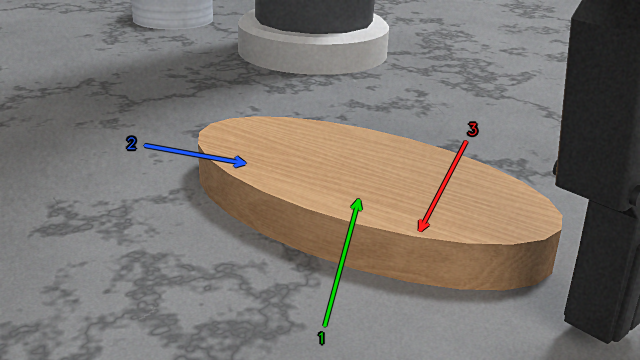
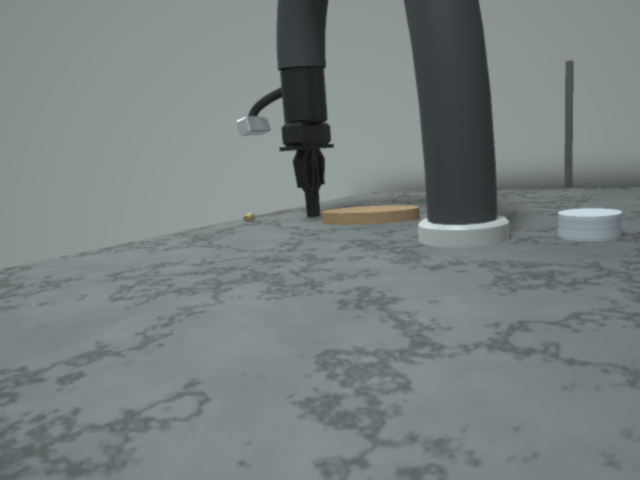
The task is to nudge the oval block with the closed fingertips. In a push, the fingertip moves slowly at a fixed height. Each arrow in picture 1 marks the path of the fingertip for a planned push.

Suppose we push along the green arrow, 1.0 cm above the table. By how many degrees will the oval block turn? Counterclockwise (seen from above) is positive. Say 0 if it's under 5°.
0
